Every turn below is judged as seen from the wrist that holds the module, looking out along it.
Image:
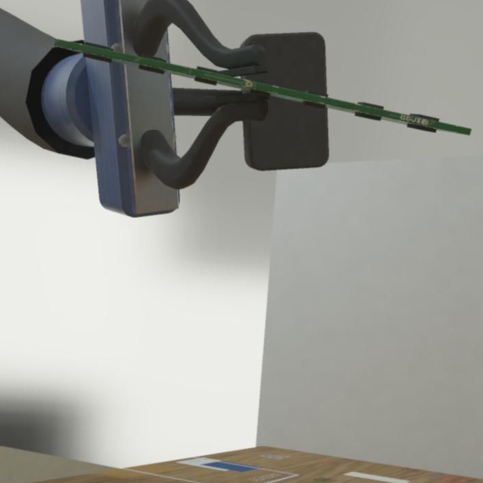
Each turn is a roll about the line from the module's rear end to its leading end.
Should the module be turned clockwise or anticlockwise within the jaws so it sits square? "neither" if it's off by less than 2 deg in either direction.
Clockwise
